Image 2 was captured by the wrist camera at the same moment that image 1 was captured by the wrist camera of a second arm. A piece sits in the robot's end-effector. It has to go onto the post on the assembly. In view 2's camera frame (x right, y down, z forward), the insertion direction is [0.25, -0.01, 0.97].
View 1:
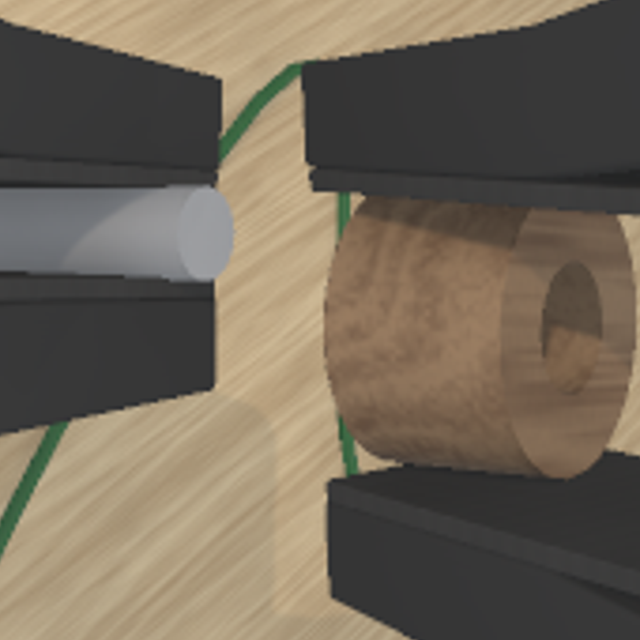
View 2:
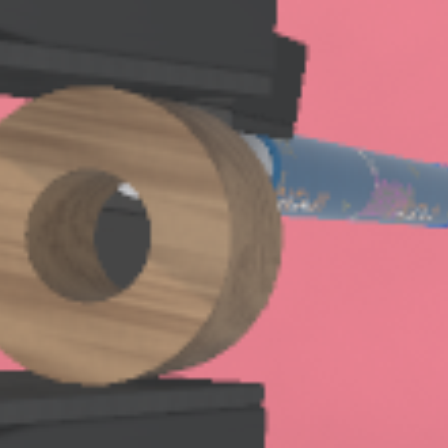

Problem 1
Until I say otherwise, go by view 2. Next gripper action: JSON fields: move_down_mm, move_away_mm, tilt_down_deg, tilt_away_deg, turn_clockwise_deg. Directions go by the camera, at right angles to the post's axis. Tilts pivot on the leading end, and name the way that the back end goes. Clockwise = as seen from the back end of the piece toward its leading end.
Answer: {"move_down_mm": -6.6, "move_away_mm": 5.9, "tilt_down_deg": 0, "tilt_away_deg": 0, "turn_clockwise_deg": 0}
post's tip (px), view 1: (206, 234)
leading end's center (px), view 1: (399, 319)
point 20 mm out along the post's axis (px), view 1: (433, 239)
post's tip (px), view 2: (143, 155)
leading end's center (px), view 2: (152, 237)
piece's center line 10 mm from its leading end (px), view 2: (108, 236)
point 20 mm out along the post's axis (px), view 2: (57, 143)
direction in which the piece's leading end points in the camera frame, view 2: [0.25, -0.01, 0.97]
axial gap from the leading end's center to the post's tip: 0.0135 m
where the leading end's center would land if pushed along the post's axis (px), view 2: (203, 238)
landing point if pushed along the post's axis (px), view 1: (253, 312)
